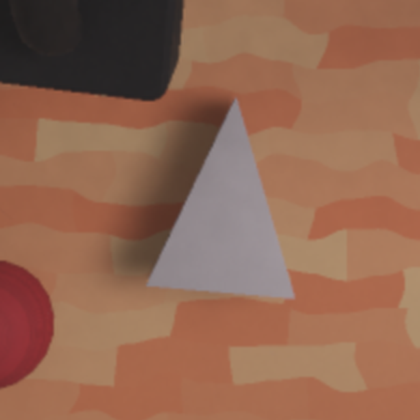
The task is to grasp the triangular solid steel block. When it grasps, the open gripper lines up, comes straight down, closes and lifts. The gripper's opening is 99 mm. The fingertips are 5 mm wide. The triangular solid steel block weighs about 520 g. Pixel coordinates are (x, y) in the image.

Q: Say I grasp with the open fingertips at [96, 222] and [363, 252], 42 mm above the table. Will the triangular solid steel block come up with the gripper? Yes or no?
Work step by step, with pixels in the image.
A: Way in: clear.
Between the pads: nothing. They close 10 mm short of it.
Answer: No
